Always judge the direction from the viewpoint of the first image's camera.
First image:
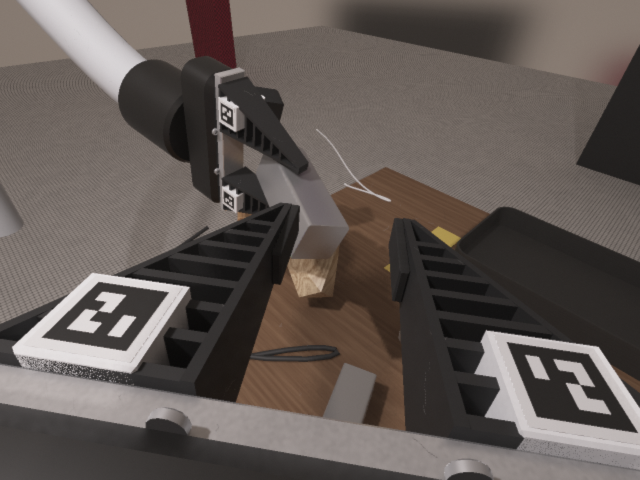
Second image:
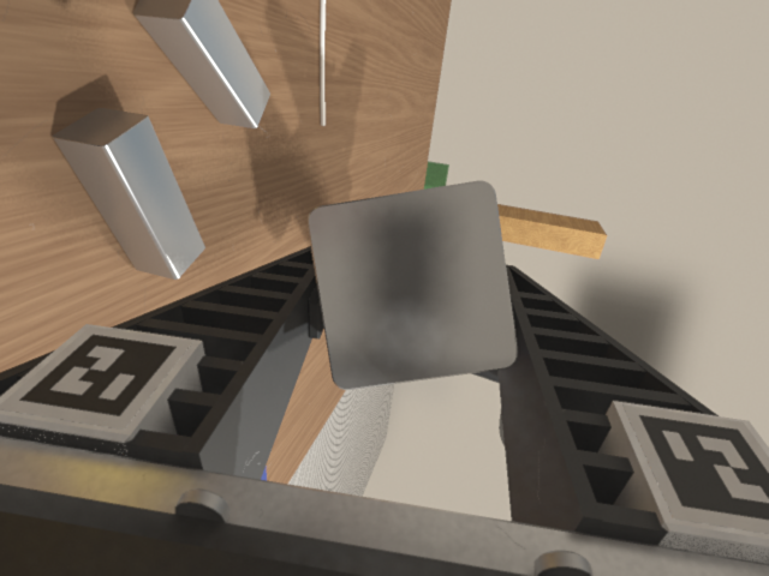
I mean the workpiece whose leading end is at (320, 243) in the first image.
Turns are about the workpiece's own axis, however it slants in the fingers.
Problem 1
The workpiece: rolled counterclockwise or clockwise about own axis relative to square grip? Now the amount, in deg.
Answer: clockwise, 16°

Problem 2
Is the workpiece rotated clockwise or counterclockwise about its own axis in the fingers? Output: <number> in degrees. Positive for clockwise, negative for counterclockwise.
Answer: 16

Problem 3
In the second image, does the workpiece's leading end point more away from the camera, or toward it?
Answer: away
